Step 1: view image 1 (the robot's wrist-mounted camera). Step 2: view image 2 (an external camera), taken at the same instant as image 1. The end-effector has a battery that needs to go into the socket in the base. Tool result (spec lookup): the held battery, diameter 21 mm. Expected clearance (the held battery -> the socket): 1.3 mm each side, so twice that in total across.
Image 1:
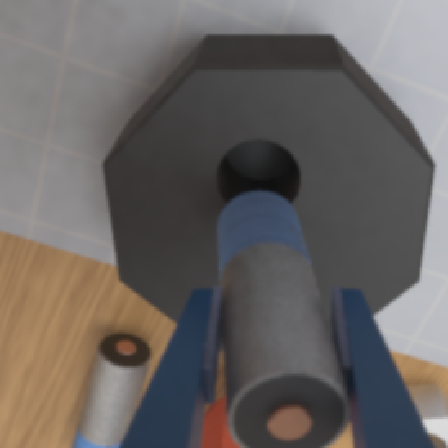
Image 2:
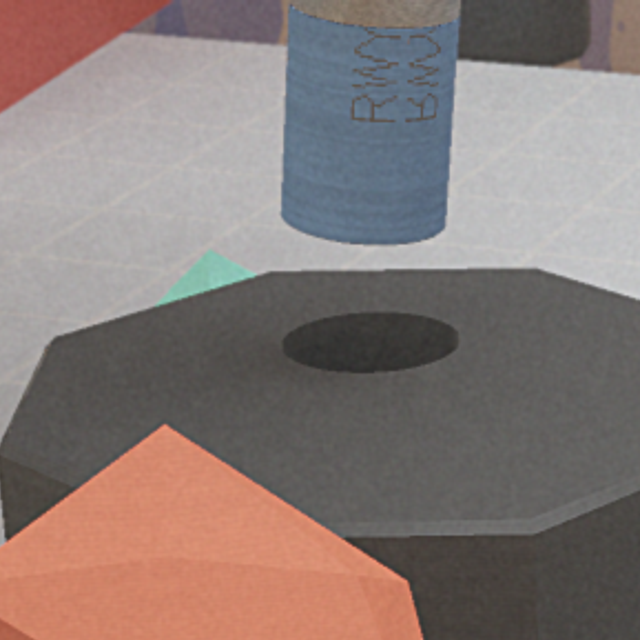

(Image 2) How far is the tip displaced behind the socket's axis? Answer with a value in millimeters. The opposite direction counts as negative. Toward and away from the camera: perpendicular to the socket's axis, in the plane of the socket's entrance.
-5.5
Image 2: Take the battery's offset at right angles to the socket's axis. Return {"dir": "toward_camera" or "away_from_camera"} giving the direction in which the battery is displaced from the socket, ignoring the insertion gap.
{"dir": "toward_camera"}
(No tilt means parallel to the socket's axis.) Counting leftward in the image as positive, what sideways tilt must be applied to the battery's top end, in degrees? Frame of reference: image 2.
5.7°
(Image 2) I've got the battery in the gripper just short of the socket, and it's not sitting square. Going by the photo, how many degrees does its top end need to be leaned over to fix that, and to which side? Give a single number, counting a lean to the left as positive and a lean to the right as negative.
5.7°
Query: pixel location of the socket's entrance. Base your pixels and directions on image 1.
(258, 179)
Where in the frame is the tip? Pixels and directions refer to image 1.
(258, 227)
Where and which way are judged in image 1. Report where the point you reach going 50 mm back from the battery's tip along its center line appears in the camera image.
(277, 345)
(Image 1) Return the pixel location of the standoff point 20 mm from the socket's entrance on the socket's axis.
(256, 211)
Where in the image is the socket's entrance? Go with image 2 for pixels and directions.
(371, 341)
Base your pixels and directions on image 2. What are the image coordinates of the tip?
(363, 221)
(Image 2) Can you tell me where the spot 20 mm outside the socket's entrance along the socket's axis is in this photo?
(363, 194)
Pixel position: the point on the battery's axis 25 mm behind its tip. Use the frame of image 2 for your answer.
(373, 26)
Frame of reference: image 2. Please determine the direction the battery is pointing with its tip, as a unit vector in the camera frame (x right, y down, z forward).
[-0.10, 0.90, 0.43]
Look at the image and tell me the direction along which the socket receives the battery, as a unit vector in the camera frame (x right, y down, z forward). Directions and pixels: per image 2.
[0.00, 0.90, 0.44]
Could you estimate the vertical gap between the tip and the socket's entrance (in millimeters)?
18.1 mm
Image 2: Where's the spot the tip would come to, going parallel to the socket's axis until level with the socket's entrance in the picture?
(370, 355)
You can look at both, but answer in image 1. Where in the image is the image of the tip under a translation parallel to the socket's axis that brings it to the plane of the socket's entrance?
(259, 198)
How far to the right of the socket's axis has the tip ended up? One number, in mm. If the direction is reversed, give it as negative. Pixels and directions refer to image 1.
0.6
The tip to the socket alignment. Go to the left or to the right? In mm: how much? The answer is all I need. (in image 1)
Left, 0.6 mm
